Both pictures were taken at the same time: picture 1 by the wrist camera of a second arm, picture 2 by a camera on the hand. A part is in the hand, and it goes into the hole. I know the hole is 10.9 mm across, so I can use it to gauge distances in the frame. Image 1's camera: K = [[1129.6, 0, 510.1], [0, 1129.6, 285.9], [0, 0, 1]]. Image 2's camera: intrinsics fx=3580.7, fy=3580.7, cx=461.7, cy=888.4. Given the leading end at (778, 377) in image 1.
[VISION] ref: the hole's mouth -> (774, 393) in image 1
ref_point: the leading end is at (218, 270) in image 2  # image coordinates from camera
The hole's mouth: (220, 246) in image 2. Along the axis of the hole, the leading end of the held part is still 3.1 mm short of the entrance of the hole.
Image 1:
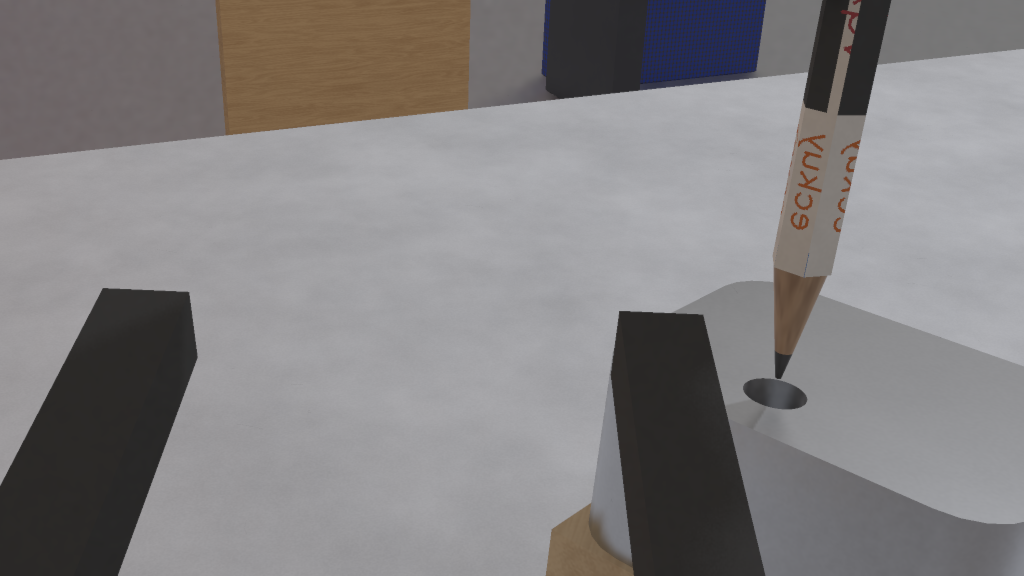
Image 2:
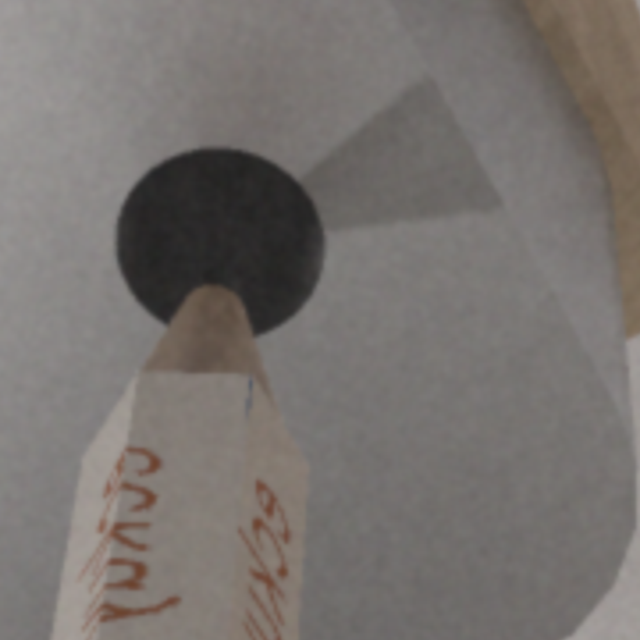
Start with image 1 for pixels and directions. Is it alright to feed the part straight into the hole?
Yes. It's lined up and straight, so slide it straight in.
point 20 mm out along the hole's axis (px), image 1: (797, 286)
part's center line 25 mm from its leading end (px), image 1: (806, 240)
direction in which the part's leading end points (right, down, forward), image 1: [-0.09, 0.91, 0.40]
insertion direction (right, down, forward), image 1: [-0.09, 0.91, 0.40]
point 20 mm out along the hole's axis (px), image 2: (197, 425)
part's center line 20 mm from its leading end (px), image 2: (196, 454)
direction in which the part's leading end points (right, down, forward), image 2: [-0.01, -0.57, 0.82]
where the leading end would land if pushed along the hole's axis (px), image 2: (221, 244)
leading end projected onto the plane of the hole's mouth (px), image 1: (774, 393)
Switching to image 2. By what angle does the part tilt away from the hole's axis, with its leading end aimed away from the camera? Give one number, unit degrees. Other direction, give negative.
0
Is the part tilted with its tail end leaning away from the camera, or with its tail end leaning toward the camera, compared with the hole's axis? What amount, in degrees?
0 deg
